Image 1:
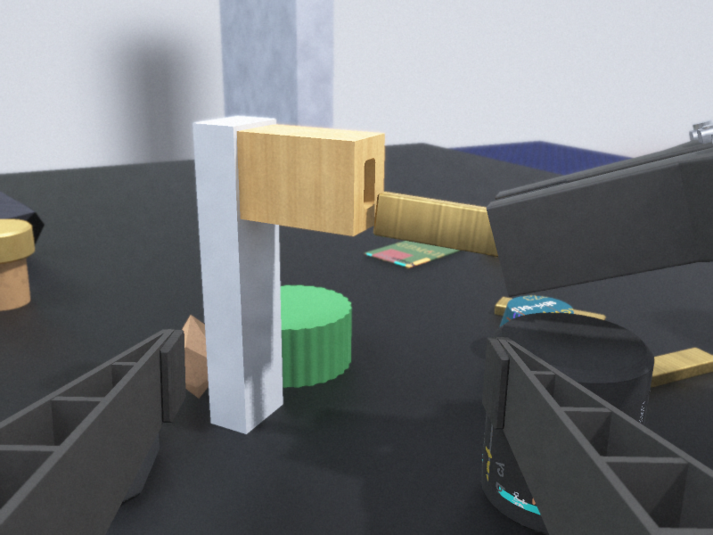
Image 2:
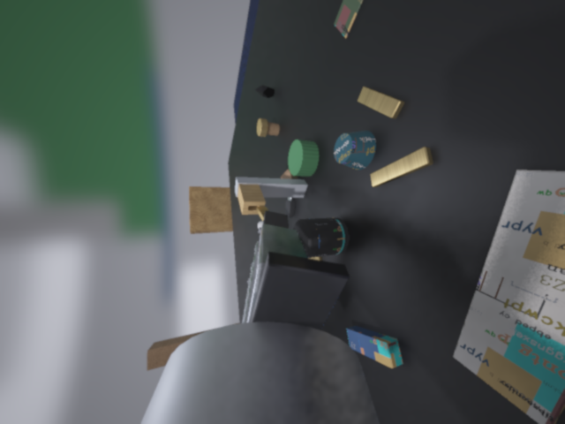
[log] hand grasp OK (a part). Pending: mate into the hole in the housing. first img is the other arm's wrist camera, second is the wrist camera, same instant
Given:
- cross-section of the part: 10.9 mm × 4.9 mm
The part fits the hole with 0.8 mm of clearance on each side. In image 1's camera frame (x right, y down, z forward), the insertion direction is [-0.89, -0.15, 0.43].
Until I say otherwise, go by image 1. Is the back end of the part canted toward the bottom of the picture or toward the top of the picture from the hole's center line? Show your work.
Tip at [377, 213]
20 mm back along its center line: [454, 225]
If it were straight, that would be at [451, 223]
The difference has a component of 2.7 px toward the bottom of the picture
At about 4.08 px/mm, that's 2.7 / 4.08 = 0.7 mm
Its back end leans asin(0.7 / 20) = 2° that way, so its tip points toward the top of the picture
So: Down
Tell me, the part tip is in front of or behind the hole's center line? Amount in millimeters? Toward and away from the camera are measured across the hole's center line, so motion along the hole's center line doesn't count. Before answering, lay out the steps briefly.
Image 1: tip at [377, 213], hole at [369, 183]
Image 2: tip at [261, 208], hole at [253, 208]
Let g be the gap along the axis, d the offset away from image 1's camera, and s the offset downward in image 1
s ≈ 7.1 mm
In image 1 it looks 2.8 mm out along the axis: 0.91 g + 0.42 d - 0.01 s = 2.8
In image 2 it looks 2.7 mm out along the axis: 0.65 g - 0.62 d + 0.43 s = 2.7
Solving: g = 1.9 mm, d = 2.6 mm
So: Behind, 2.6 mm
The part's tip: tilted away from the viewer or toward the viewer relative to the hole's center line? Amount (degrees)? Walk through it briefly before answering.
Tip at [377, 213]
20 mm back along its center line: [454, 225]
If it were straight, that would be at [451, 223]
The difference has a component of 4.2 px away from the viewer
At about 1.26 px/mm, that's 4.2 / 1.26 = 3.3 mm
Its back end leans asin(3.3 / 20) = 9° that way, so its tip points toward the viewer
So: Toward, 9°
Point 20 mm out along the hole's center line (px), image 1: [444, 192]
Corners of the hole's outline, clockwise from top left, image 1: [364, 160], [375, 157], [374, 205], [363, 210]
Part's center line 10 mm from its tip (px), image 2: [264, 213]
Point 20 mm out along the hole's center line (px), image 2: [257, 220]
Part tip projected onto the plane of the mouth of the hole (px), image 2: [260, 207]
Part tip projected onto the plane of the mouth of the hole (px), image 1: [370, 212]
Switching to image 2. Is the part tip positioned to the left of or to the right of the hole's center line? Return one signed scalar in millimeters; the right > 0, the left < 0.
7.4
